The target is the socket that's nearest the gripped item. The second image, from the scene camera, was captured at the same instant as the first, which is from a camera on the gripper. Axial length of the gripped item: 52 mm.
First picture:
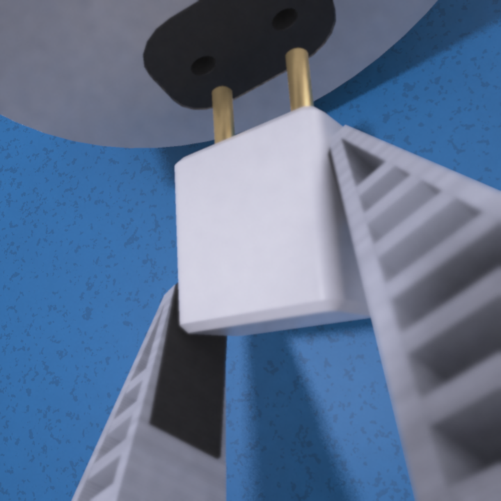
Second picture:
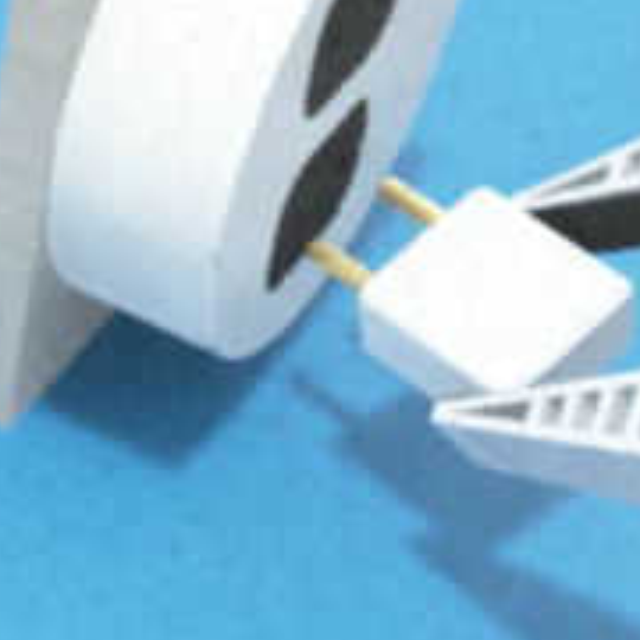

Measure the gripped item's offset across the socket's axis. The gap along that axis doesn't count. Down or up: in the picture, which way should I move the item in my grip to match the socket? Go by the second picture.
up
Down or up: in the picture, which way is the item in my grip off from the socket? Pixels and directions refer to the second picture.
down
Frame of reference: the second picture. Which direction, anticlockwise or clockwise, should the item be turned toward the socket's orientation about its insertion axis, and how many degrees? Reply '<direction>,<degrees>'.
clockwise,17.9
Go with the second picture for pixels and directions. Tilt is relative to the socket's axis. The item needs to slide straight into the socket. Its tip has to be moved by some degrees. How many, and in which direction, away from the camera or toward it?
13.3 degrees, toward the camera.
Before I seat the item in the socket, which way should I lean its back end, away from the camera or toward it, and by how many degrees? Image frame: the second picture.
Away from the camera, by 13.3 degrees.
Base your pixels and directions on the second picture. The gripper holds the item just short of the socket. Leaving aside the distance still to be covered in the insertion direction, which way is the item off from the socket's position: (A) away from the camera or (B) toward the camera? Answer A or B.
A
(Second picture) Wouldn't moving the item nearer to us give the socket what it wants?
Yes
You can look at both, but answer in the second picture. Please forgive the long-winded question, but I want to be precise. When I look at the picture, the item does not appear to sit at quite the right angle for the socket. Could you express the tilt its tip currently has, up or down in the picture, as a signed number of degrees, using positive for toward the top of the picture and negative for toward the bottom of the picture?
+10.2°
